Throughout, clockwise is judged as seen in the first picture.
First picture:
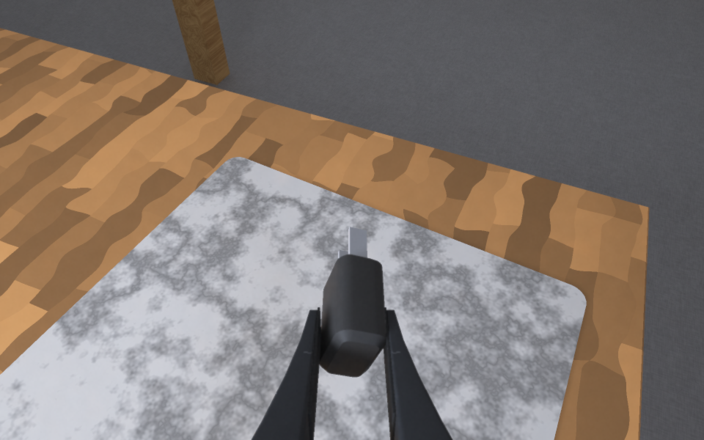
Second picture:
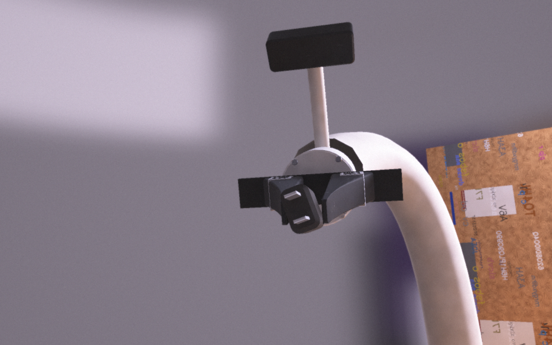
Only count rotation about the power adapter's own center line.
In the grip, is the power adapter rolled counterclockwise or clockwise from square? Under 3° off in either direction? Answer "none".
clockwise

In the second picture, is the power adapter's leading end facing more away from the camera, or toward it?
toward

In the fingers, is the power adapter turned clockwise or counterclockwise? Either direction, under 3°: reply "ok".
clockwise
